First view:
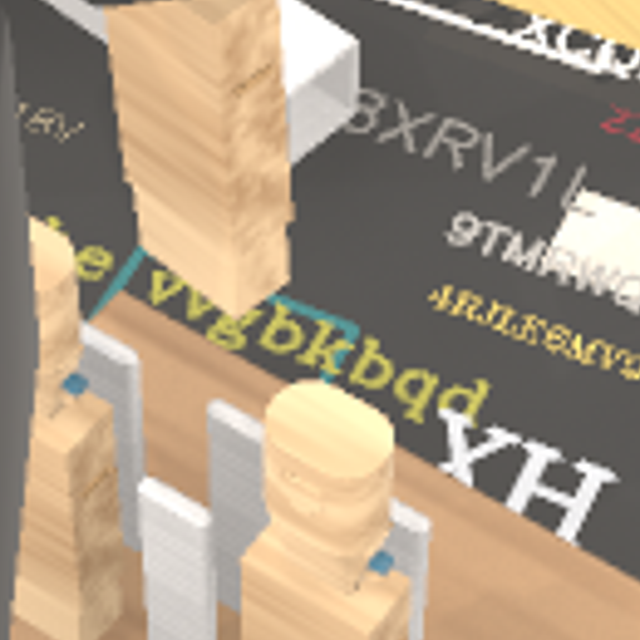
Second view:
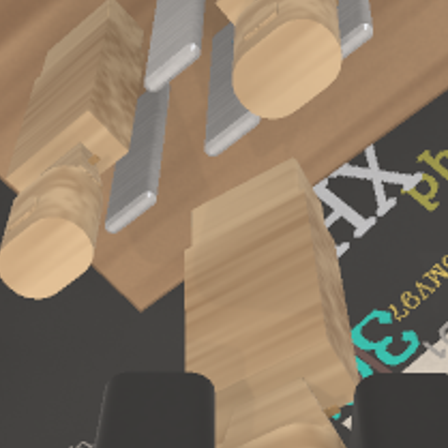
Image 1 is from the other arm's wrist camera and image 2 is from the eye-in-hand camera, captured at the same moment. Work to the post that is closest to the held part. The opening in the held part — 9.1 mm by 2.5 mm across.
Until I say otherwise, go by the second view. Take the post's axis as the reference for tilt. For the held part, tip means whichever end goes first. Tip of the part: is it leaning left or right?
Left.
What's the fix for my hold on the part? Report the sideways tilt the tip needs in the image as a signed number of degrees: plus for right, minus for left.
3°
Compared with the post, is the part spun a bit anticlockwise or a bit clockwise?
clockwise
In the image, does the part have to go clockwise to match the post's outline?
No.
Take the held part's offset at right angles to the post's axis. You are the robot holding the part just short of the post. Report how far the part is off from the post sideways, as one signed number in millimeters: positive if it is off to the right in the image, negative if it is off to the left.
+3.2 mm
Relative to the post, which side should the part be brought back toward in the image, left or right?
Left
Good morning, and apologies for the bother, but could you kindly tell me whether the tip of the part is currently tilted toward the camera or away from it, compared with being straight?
Away
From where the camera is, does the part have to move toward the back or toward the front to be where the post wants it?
back
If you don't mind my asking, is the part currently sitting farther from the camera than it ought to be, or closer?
closer
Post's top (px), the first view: [244, 419]
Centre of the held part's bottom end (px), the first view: [214, 263]
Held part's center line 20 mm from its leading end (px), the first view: [200, 119]
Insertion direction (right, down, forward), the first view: [-0.03, 0.65, 0.76]
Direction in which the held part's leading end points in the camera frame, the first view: [0.02, 0.68, 0.73]
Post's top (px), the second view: [232, 136]
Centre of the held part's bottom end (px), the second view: [256, 207]
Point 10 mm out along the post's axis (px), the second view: [230, 173]
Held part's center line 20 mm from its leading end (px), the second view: [264, 296]
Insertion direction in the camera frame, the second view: [0.02, -0.65, 0.76]
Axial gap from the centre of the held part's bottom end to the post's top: 2.19 cm
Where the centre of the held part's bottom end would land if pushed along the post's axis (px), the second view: [257, 123]
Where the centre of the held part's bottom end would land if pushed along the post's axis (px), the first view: [218, 398]
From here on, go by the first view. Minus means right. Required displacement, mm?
-2.6 mm
